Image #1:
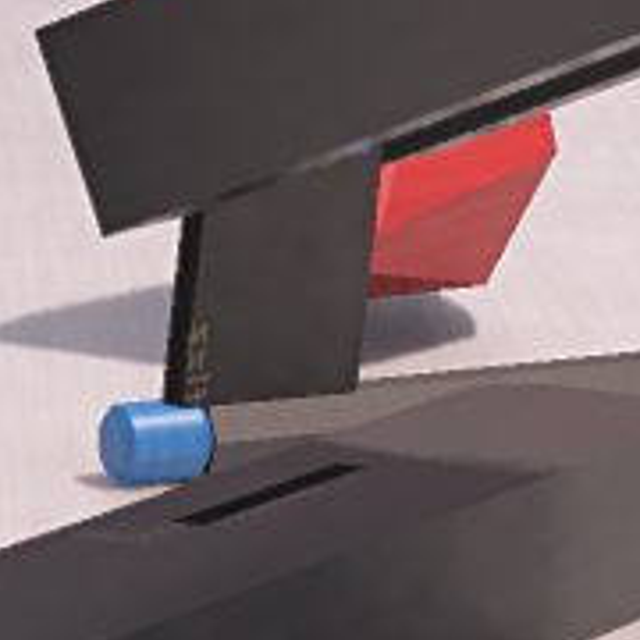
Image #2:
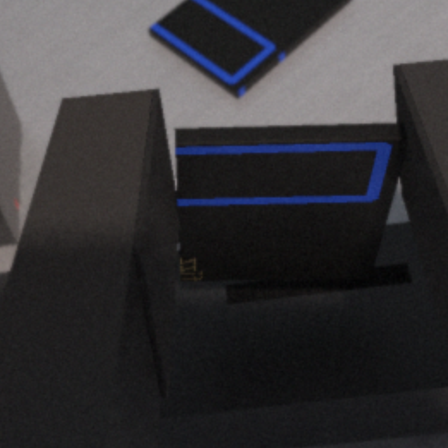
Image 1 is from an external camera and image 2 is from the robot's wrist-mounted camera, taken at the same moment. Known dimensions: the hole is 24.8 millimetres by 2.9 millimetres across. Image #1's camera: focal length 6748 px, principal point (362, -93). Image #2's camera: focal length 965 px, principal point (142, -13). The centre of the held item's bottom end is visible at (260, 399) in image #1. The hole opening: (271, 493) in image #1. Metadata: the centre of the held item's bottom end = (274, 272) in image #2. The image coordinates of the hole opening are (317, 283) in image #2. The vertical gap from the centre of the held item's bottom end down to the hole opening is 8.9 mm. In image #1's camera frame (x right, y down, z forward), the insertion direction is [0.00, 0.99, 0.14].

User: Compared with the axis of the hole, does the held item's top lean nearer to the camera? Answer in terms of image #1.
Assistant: no
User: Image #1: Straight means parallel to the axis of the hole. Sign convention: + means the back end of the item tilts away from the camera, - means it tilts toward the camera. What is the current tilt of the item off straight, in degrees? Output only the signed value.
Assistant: +4
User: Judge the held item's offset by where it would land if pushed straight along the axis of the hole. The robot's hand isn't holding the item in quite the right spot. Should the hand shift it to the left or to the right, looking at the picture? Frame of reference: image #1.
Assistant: It should shift it to the right.
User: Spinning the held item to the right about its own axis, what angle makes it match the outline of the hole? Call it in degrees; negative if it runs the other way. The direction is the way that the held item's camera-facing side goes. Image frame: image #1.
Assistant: 3
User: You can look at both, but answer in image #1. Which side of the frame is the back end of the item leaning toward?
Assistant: Right
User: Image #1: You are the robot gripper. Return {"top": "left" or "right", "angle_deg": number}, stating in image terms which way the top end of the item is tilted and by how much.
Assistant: {"top": "right", "angle_deg": 6}
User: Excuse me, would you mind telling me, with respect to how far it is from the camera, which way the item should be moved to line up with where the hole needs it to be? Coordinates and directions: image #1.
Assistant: Farther from the camera
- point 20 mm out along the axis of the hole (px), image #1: (271, 245)
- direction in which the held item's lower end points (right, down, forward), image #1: [-0.11, 0.99, 0.06]
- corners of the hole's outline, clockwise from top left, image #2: (225, 284), (407, 262), (412, 282), (227, 304)
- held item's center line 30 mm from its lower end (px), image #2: (289, 143)
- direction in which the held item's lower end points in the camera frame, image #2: [0.05, 0.67, 0.74]
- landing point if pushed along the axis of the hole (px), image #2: (279, 305)
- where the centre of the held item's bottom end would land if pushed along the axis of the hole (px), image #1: (260, 510)
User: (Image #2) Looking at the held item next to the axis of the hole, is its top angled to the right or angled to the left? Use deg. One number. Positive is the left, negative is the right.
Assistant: -7
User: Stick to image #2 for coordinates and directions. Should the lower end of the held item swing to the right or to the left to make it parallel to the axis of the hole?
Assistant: right
